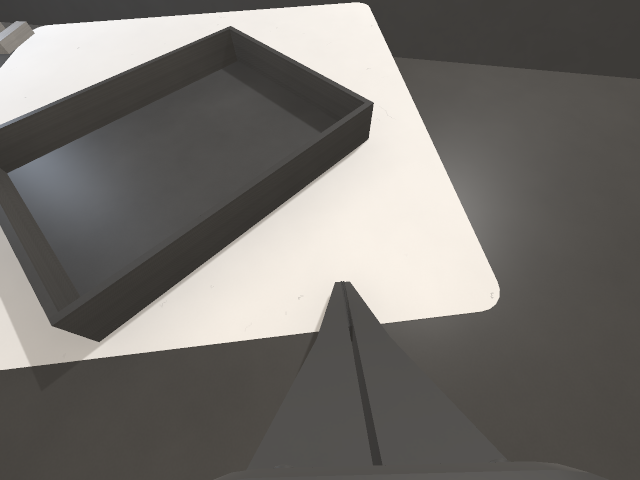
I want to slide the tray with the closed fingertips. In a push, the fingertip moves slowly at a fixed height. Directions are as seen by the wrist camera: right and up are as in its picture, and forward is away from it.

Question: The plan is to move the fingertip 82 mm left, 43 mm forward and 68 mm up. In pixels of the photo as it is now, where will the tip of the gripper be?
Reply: (212, 173)

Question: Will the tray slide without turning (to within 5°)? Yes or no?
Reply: Yes
